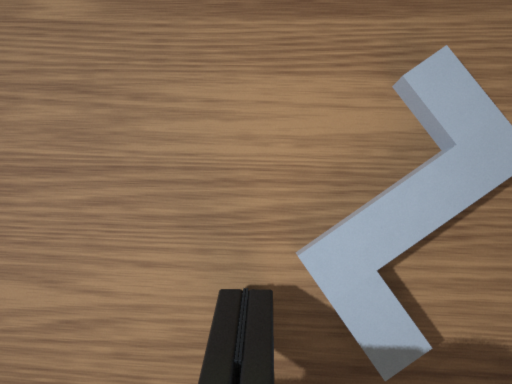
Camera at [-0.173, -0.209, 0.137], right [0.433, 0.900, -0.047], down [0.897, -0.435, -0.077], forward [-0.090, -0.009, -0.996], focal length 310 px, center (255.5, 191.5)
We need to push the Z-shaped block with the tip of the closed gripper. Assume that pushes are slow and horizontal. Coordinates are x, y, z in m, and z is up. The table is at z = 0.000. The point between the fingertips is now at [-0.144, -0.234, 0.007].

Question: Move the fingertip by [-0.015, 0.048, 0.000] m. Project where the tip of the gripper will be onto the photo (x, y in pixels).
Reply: [335, 221]

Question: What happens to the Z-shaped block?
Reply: It slides, and turns clockwise by about 10° (seen from above).

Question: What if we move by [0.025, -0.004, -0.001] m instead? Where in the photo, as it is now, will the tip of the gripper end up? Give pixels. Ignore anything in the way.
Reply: [263, 366]

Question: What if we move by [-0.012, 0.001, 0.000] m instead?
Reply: [236, 277]

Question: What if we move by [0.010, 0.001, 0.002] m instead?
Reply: [259, 330]
